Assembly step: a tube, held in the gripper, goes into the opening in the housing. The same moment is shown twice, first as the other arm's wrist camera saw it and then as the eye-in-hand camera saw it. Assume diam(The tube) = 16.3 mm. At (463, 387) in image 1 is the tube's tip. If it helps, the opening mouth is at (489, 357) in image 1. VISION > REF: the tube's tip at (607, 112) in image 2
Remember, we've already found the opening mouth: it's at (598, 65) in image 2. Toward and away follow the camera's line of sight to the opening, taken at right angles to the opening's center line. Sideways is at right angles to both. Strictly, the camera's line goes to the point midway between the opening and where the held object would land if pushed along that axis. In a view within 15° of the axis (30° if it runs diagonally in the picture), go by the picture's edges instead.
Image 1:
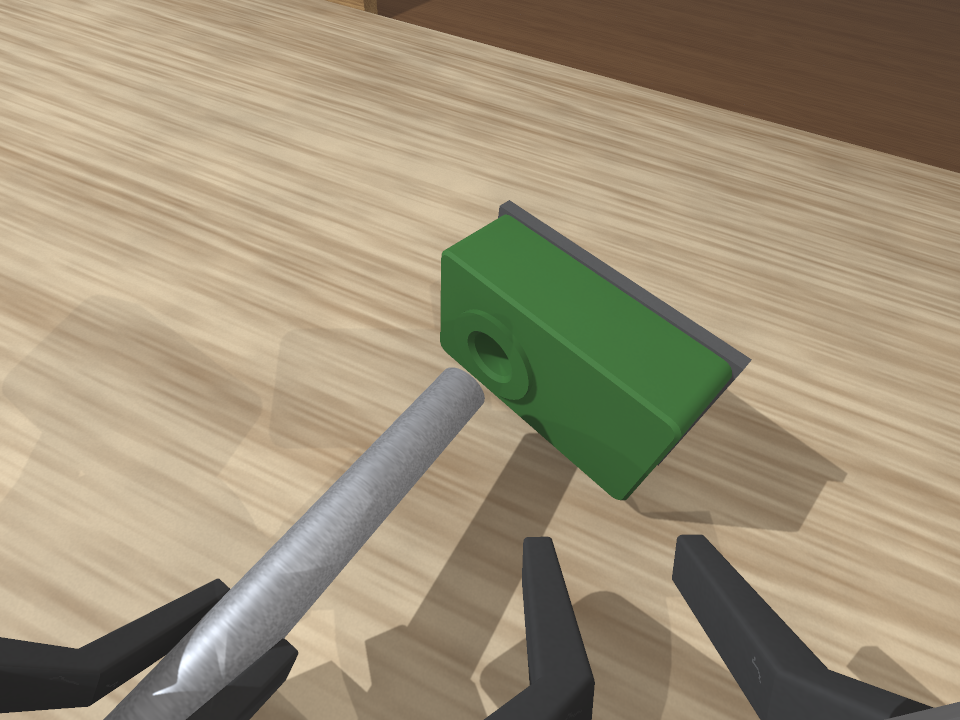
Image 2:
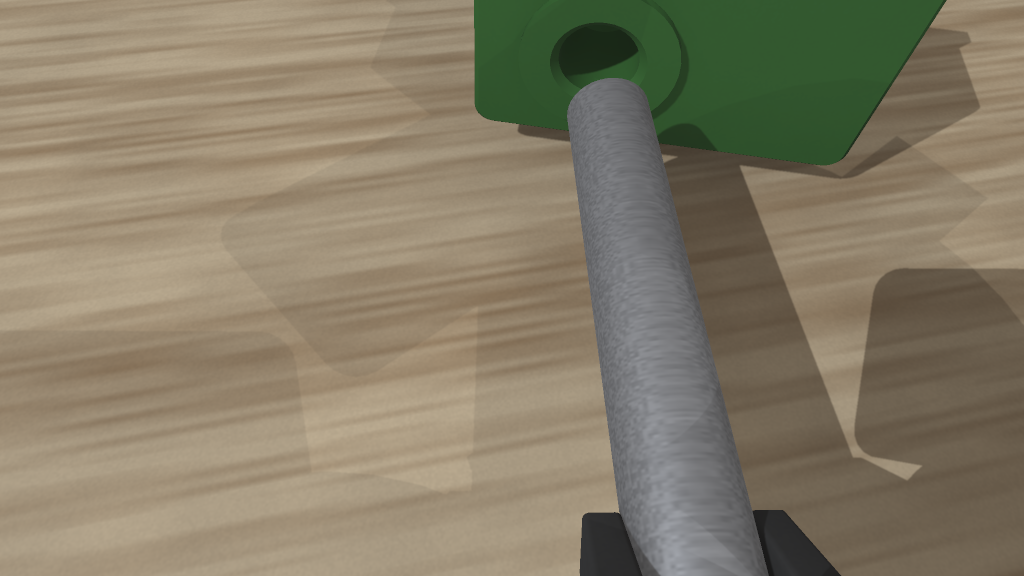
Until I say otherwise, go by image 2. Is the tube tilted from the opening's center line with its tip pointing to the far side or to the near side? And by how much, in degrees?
Far side, 3°

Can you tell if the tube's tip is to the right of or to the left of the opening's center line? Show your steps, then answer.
Tip at (607, 112), opening at (598, 65)
Gap along the axis ≈ 15.0 mm
Pushed straight in, it lands at (612, 64)
Its miss has a component of 14.3 px right
Scale that way ≈ 4.71 px/mm
Offset = 14.3 / 4.71 = 3.0 mm
Answer: Right

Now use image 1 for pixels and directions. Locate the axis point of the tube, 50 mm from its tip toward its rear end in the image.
(351, 510)

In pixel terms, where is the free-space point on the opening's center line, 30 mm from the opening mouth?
(421, 410)

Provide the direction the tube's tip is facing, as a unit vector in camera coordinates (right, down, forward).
[0.55, -0.60, 0.57]

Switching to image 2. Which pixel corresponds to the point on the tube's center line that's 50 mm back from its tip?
(647, 318)

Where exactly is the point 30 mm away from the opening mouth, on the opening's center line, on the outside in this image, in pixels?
(585, 166)

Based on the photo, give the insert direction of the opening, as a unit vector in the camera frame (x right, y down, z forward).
[0.16, -0.81, 0.56]

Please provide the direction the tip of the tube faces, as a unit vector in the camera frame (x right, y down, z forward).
[-0.03, -0.79, 0.61]

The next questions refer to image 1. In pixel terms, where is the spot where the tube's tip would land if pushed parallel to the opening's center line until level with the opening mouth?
(495, 361)
